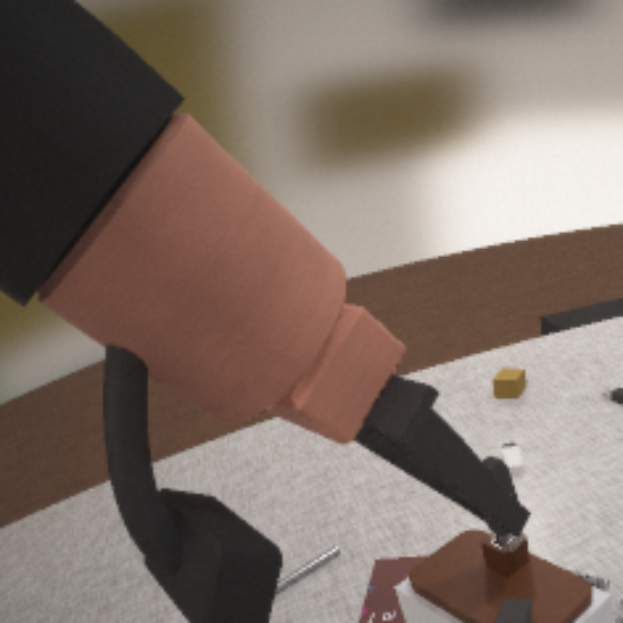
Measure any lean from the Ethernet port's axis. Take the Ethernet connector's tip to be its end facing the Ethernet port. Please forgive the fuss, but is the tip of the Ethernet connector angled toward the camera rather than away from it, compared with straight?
No

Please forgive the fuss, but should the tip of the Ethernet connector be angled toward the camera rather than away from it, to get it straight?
Yes

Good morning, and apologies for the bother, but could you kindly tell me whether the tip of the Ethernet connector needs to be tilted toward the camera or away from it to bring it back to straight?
Toward

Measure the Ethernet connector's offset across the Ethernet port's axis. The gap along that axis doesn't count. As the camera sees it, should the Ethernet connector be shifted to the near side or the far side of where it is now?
the far side

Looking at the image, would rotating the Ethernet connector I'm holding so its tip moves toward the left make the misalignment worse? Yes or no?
No

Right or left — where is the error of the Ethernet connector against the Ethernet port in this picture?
Right

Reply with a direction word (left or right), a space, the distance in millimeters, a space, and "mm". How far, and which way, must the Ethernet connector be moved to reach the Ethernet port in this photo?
left 5.0 mm

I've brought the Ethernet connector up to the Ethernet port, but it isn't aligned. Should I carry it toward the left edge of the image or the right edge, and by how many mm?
The left edge, 5.0 mm
